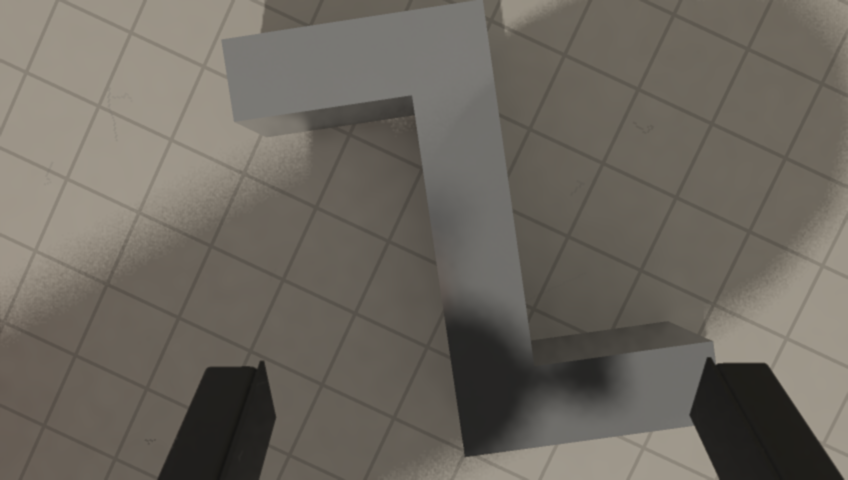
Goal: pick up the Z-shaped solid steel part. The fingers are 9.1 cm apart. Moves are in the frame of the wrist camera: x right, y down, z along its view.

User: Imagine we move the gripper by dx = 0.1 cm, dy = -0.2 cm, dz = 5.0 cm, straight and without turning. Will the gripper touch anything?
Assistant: Yes

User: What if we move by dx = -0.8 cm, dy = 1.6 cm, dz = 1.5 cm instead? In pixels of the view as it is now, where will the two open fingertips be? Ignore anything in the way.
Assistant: [251, 438] and [632, 436]

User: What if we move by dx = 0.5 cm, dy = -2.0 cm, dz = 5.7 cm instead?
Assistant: [332, 278] and [629, 275]

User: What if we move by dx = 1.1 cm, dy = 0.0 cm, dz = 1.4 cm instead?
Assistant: [333, 373] and [718, 371]
